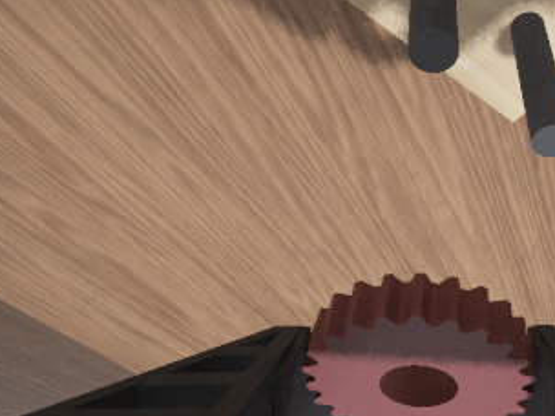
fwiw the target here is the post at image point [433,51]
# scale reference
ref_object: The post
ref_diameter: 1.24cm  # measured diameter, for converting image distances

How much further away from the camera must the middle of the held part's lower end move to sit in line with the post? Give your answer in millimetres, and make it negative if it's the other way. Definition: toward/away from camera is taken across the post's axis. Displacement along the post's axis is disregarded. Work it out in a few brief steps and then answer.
Leading end at (422, 345), post at (433, 51)
Gap along the axis ≈ 67.4 mm
Pushed straight on, it lands at (424, 105)
Its miss has a component of 53.8 px farther from the camera
Scale that way ≈ 3.29 px/mm
Offset = 53.8 / 3.29 = 16.4 mm
Answer: -16.4

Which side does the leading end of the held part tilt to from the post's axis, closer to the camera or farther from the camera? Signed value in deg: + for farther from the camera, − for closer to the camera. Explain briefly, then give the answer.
If it were straight, the held part would be seen about 64° from end-on
It's seen about 56° from end-on
Its rear end leans 64 - 56 = 8° closer to the camera, so its leading end points farther from the camera
Answer: +8

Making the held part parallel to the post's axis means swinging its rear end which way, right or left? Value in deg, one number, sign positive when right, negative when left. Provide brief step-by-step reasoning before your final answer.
Leading end at (422, 345)
10 mm back along its center line: (417, 397)
If it were straight, that would be at (422, 401)
The difference has a component of 4.0 px left
At about 6.05 px/mm, that's 4.0 / 6.05 = 0.7 mm
Its rear end leans asin(0.7 / 10) = 4° that way, so its leading end points right
Answer: +4

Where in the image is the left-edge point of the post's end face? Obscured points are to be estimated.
(407, 51)

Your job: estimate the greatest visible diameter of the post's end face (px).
52

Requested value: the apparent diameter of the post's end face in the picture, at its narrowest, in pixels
44
